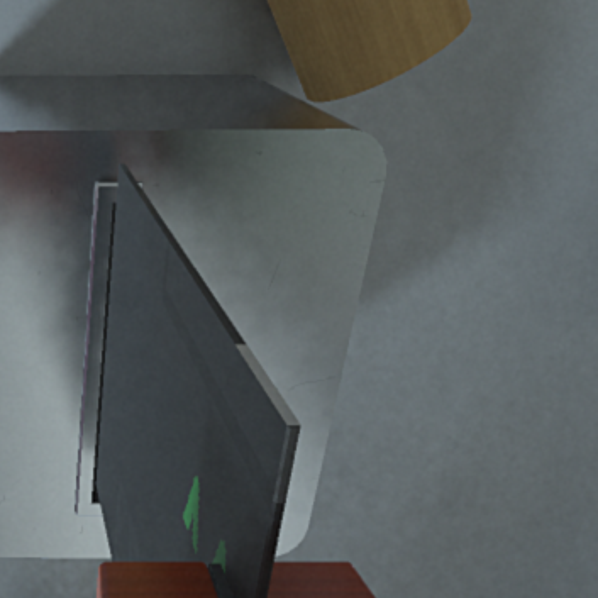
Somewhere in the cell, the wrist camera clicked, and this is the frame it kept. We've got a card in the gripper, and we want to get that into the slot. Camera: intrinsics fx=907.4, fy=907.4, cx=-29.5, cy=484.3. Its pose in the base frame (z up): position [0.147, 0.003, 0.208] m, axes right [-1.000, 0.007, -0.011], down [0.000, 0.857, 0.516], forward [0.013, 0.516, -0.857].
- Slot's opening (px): [106, 367]
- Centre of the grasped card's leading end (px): [109, 338]
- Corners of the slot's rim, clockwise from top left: [112, 205], [125, 205], [101, 502], [91, 502]
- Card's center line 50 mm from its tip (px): [160, 498]
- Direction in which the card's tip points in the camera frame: [0.01, -0.50, 0.86]
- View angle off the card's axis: 22.3°
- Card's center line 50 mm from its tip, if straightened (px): [161, 504]
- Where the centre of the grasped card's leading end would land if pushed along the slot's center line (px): [105, 327]
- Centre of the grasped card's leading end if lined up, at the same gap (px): [110, 379]

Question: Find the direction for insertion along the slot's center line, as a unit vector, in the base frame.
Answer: [0.00, 0.00, -1.00]

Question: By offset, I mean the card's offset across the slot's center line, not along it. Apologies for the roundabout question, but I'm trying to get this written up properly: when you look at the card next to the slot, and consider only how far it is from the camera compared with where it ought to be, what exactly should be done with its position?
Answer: Move it farther from the camera

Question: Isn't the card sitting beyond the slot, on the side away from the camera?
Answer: No

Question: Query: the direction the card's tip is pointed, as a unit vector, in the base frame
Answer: [0.00, 0.02, -1.00]

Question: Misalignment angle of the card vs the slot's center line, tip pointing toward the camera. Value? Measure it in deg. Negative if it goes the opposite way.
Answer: -0.9

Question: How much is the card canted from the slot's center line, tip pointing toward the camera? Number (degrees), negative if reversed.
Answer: -0.9

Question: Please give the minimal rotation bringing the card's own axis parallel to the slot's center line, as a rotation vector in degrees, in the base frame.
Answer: [-1, 0, 0]

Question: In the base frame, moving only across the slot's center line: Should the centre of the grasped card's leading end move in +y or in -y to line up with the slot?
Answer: +y

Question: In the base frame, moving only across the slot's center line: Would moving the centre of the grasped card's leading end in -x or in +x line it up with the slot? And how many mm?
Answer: -x, 0.7 mm
